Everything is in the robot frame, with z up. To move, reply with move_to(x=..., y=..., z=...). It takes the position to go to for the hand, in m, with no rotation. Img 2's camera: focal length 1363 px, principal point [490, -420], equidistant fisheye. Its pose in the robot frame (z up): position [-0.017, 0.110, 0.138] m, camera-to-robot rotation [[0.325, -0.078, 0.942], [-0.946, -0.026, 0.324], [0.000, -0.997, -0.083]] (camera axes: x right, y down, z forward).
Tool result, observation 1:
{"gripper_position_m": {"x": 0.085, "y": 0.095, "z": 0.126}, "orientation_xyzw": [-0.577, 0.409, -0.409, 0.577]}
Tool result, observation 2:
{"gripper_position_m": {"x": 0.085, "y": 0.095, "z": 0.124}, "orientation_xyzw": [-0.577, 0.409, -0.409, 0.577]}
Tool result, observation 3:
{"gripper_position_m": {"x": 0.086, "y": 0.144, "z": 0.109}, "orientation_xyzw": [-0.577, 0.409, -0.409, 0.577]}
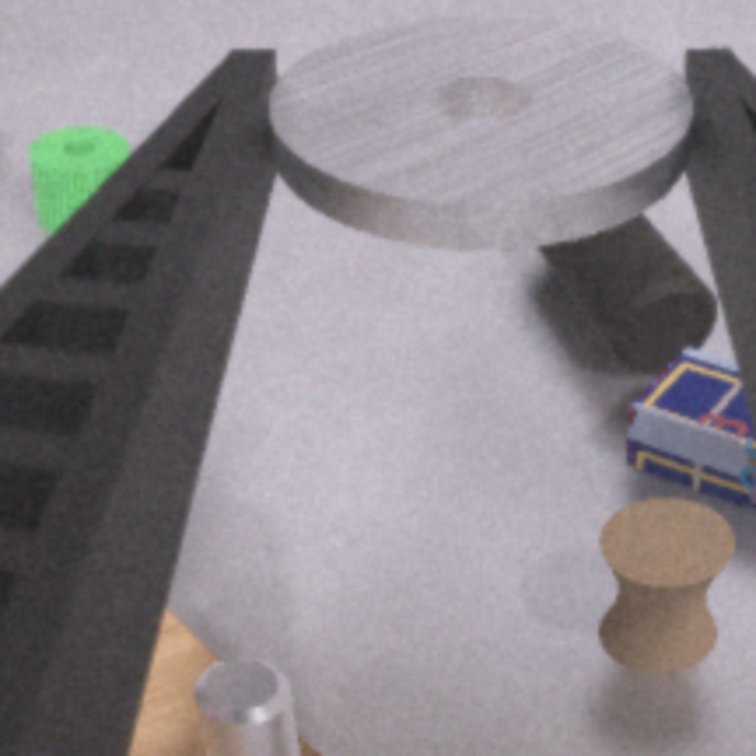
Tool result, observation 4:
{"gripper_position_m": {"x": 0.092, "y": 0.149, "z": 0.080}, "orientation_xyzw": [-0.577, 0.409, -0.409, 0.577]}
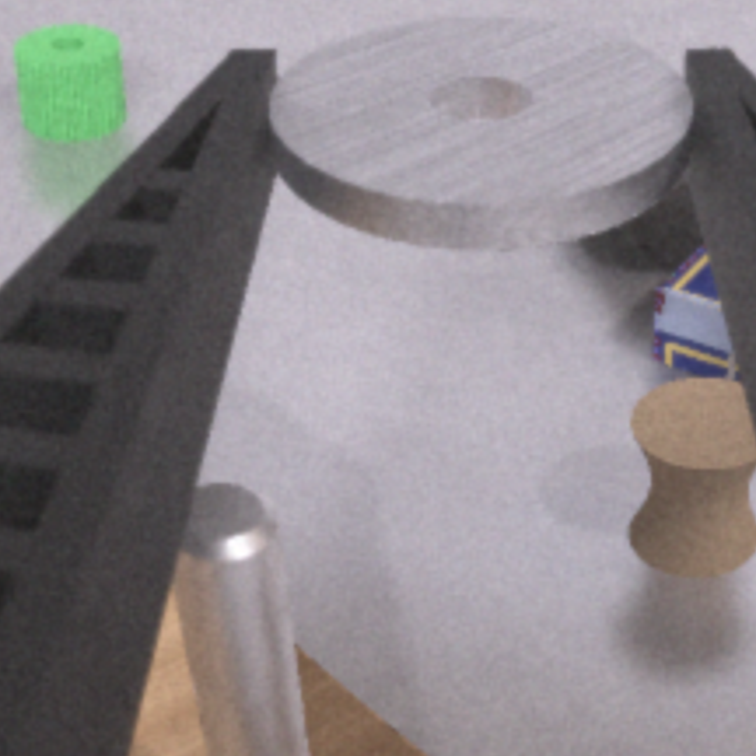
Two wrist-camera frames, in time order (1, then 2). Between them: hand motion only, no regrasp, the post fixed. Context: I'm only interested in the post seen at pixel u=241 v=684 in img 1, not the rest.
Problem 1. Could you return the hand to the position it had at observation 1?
move_to(x=0.085, y=0.095, z=0.126)

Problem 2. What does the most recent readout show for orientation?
[-0.577, 0.409, -0.409, 0.577]
